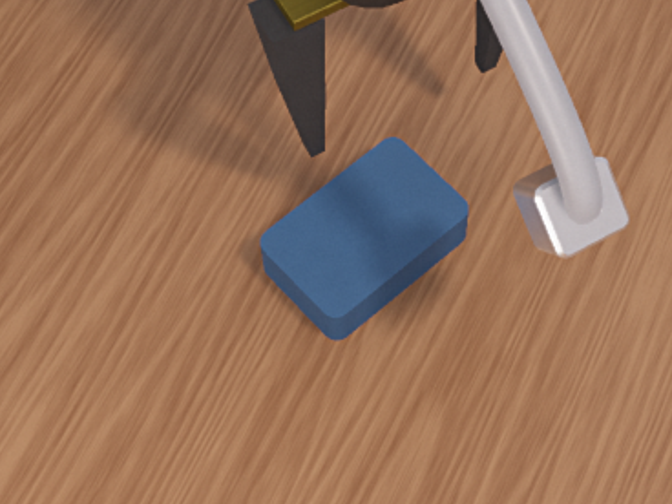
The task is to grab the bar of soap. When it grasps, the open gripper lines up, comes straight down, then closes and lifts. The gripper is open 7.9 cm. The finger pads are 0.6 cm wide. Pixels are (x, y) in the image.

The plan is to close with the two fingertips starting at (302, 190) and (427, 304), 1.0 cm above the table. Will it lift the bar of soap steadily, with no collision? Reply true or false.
true
